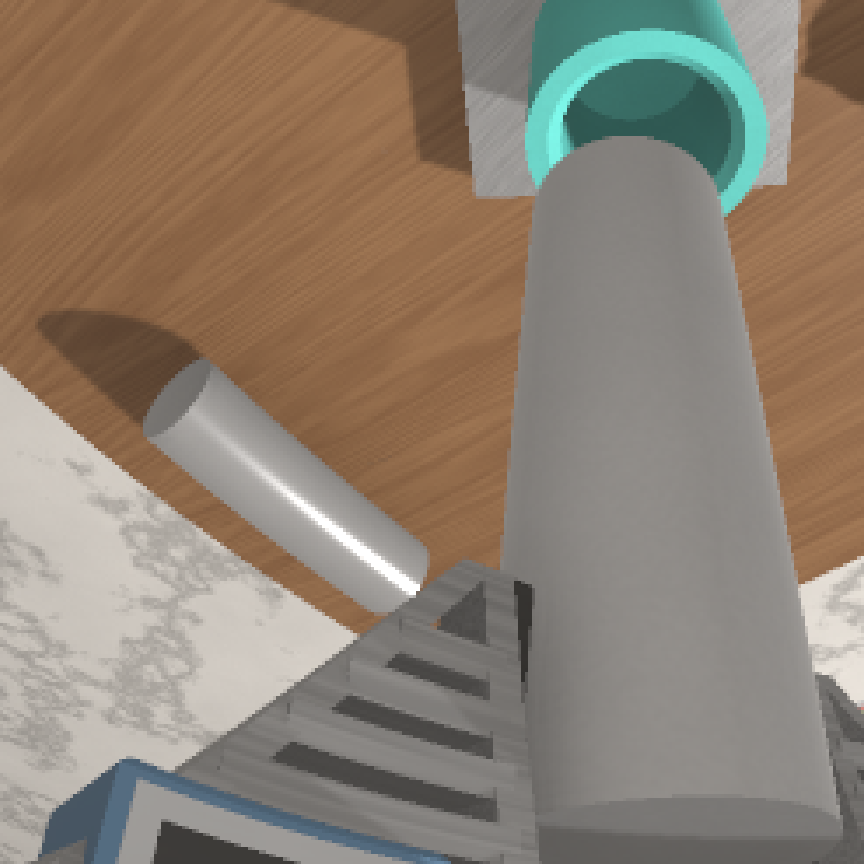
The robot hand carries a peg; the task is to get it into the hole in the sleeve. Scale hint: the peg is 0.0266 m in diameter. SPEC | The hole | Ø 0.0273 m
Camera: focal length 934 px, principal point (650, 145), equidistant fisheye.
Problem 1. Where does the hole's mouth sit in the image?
(647, 143)
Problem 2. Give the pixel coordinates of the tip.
(627, 219)
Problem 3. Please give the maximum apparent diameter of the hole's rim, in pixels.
173
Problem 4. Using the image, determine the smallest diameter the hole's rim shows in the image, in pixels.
151
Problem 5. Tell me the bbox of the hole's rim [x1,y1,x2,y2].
[560, 64, 733, 216]
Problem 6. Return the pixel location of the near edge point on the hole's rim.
(636, 65)
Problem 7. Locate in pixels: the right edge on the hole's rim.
(733, 131)
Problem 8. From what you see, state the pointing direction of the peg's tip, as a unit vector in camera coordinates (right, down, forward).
[-0.05, -0.49, 0.87]
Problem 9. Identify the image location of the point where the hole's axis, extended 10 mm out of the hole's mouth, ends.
(652, 176)
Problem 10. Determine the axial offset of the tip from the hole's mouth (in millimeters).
19
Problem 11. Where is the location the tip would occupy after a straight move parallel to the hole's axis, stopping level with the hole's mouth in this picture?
(619, 155)
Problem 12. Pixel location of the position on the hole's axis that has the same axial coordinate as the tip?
(658, 206)
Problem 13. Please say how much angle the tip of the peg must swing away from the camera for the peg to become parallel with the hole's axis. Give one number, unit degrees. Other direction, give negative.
0
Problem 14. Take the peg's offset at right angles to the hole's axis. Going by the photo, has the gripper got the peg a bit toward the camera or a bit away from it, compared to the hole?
A bit away from the camera, 1 mm.
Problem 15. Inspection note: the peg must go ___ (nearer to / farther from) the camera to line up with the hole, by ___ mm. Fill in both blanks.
Nearer to, 1 mm
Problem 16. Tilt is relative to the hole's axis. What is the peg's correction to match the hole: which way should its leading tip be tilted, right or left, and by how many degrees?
Left, 2 degrees
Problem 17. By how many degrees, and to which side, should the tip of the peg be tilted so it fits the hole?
2° to the left
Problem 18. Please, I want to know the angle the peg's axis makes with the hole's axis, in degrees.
2
